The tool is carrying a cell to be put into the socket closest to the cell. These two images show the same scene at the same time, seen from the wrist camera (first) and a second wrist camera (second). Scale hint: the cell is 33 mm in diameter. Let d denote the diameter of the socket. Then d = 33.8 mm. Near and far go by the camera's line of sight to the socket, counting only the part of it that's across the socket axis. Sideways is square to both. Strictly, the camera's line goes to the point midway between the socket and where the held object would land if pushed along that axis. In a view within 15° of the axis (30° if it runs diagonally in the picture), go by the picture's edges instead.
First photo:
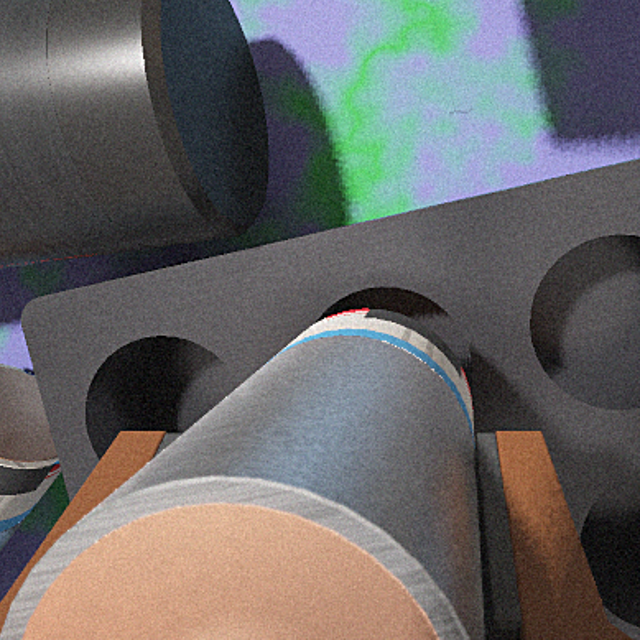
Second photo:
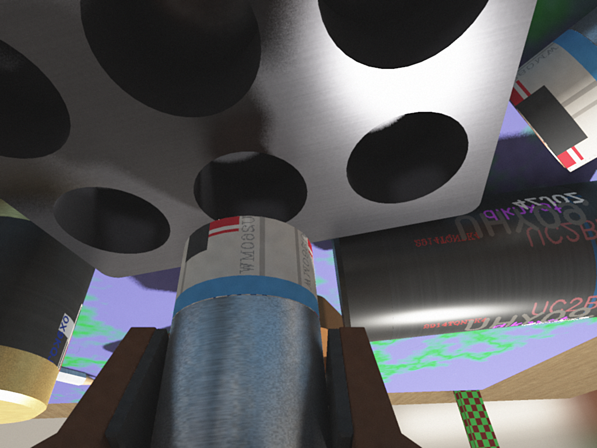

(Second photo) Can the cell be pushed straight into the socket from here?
Yes. It's lined up and straight, so push it straight in.
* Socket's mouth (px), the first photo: x=386, y=372
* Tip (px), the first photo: x=370, y=409
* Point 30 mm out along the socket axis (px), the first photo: x=361, y=430
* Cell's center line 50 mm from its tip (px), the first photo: x=281, y=614
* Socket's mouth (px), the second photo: x=251, y=195
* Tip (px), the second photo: x=249, y=254
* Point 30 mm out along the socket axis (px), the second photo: x=248, y=284
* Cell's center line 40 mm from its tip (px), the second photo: x=244, y=430
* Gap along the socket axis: 21.2 mm
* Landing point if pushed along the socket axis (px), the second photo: x=251, y=195
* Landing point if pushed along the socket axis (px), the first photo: x=386, y=371
